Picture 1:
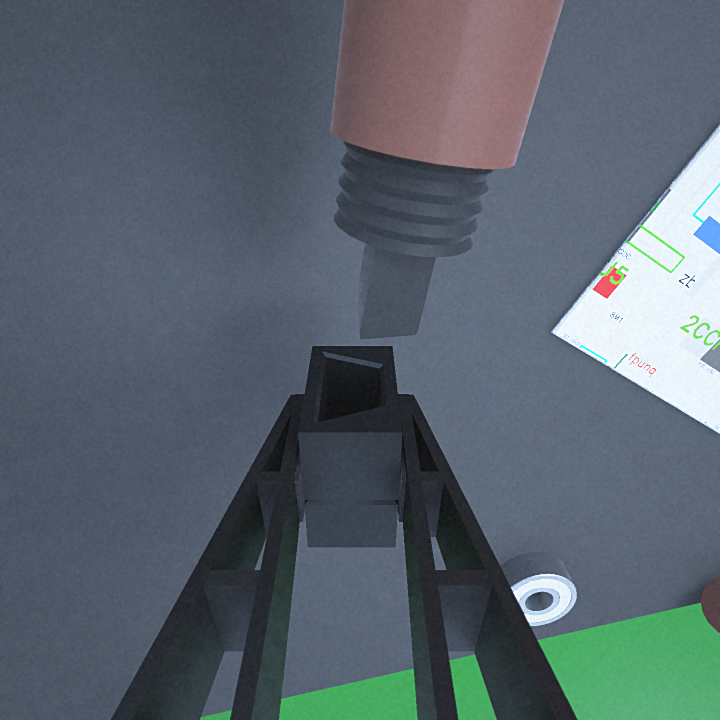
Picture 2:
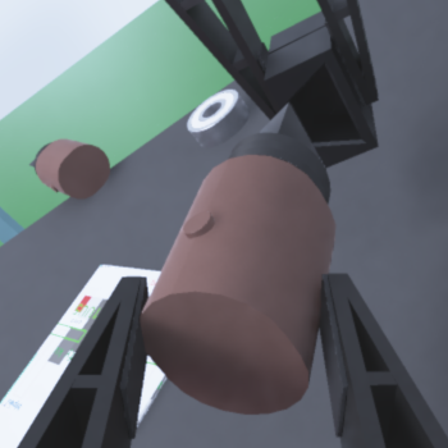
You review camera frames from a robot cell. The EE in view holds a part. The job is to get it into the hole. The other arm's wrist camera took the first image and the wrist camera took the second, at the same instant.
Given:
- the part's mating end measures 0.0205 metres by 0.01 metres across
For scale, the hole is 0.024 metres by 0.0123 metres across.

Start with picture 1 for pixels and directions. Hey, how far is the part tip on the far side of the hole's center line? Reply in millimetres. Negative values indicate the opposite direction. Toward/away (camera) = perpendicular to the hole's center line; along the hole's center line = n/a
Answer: -5
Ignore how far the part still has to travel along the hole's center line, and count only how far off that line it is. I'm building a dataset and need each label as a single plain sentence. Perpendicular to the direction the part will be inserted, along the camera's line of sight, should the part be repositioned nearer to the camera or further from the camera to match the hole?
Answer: It should be repositioned further from the camera.
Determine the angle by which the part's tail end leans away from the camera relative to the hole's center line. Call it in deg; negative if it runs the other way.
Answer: -1
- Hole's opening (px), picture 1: x=351, y=383
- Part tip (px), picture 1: x=385, y=315
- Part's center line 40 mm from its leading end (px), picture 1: x=437, y=57
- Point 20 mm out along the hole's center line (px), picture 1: x=350, y=294
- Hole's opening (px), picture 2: x=322, y=114
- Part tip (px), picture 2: x=290, y=142
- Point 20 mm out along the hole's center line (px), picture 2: x=323, y=152
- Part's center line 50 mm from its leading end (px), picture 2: x=244, y=287
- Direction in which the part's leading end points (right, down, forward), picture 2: [0.24, -0.64, 0.73]
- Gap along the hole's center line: 18 mm
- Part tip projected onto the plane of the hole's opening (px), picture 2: x=292, y=109
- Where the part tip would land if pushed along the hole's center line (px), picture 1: x=383, y=397
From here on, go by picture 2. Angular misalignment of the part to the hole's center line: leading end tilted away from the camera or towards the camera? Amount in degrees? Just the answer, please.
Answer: Towards, 3 degrees
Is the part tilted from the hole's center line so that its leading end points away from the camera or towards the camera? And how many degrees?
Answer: Towards, 3 degrees
